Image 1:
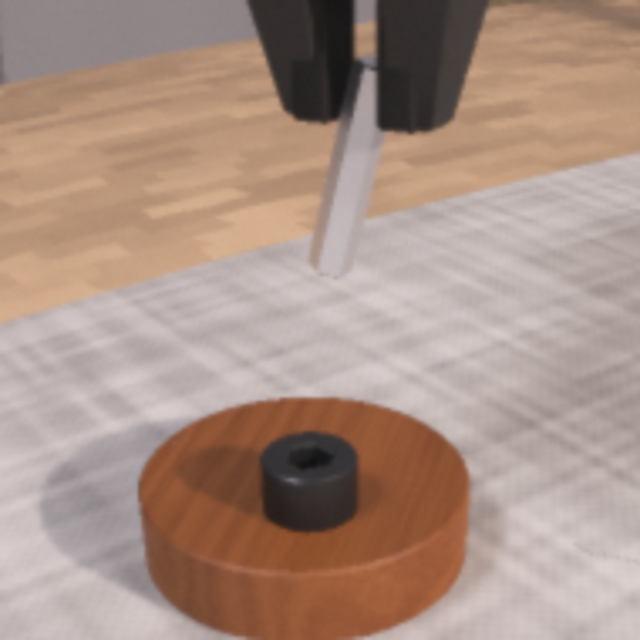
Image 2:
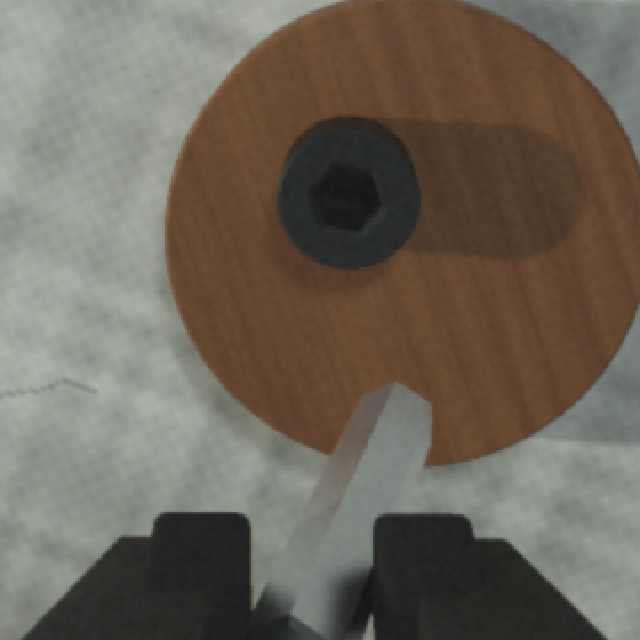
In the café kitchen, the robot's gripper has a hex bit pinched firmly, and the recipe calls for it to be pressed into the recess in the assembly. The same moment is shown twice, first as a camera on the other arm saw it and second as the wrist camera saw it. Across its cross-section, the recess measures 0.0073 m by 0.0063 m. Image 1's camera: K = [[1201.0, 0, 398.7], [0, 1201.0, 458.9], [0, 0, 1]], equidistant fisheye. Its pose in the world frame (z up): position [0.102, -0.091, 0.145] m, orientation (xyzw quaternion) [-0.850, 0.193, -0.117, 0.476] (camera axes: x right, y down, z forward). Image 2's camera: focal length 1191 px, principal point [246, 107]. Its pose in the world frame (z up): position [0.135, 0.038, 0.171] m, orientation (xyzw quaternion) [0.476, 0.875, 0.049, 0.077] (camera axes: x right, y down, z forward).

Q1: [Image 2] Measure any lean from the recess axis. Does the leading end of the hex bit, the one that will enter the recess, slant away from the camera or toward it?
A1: toward
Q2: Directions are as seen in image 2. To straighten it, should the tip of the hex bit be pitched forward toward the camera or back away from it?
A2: The tip should be pitched back away from the camera.
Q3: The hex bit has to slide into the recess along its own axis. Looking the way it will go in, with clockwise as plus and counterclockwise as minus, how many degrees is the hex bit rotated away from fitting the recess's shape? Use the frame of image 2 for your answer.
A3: +18°
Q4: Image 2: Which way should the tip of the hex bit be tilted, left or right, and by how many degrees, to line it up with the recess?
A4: Left, 13 degrees
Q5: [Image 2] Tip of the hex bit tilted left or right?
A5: Right
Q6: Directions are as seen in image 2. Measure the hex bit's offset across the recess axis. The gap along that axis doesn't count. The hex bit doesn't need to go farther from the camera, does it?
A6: No, it doesn't.
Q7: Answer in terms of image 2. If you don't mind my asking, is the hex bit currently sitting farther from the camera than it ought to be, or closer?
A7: farther
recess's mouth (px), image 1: [308, 454]
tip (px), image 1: [329, 268]
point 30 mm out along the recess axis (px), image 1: [304, 270]
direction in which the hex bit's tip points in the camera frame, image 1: [-0.23, 0.79, 0.57]
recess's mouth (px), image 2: [347, 201]
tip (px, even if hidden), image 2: [396, 416]
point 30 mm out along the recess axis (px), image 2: [346, 291]
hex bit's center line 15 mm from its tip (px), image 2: [358, 508]
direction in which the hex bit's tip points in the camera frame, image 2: [0.30, -0.20, 0.93]
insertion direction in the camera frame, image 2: [0.09, -0.16, 0.98]
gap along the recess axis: 25.1 mm
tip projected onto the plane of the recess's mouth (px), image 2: [388, 317]
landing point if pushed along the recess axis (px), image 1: [331, 413]
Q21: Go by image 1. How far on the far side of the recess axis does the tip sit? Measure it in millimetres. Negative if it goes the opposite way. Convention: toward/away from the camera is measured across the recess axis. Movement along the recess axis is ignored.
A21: 12.6
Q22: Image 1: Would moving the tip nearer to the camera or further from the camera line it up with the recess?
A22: nearer
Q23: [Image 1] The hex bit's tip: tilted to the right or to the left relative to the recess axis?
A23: left
